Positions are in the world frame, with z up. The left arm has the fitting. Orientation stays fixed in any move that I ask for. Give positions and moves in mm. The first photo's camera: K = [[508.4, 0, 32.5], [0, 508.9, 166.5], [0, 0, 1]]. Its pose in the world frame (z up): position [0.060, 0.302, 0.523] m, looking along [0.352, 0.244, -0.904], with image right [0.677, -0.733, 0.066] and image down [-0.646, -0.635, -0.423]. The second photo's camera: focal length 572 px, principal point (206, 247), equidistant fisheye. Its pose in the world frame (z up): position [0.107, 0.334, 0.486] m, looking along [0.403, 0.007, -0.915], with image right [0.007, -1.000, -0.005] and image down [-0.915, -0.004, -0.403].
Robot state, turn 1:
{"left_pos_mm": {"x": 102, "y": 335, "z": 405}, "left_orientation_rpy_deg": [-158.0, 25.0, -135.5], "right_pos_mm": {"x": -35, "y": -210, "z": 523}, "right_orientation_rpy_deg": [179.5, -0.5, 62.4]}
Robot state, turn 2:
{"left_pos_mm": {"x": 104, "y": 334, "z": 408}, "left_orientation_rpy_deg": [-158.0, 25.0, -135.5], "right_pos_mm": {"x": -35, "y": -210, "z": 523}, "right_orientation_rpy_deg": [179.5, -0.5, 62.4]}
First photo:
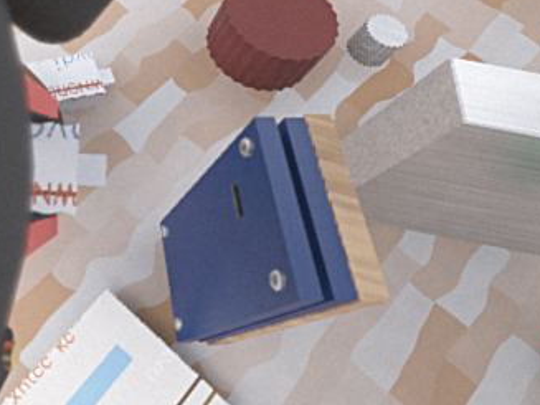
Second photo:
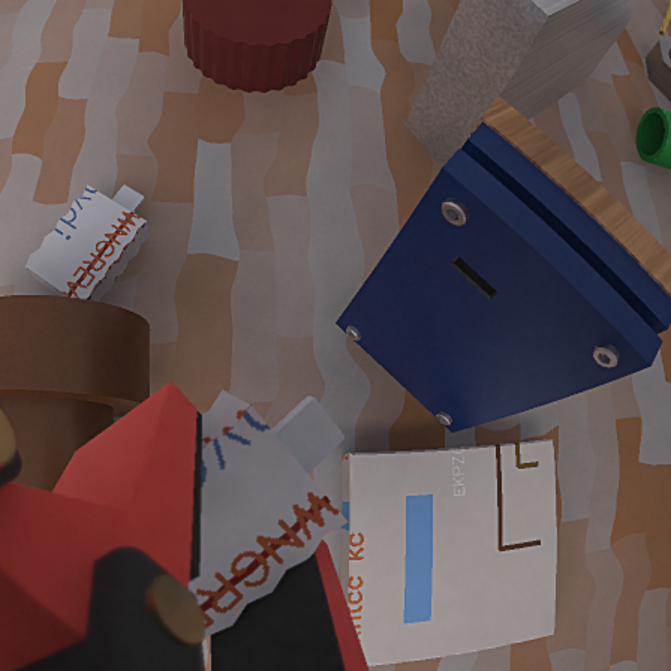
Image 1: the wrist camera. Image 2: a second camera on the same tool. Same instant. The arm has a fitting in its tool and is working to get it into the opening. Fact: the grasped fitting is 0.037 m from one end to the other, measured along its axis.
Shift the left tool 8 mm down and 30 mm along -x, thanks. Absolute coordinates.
{"x": 74, "y": 334, "z": 400}

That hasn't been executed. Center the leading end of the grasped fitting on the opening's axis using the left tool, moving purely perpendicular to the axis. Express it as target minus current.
{"x": -3, "y": -3, "z": -10}
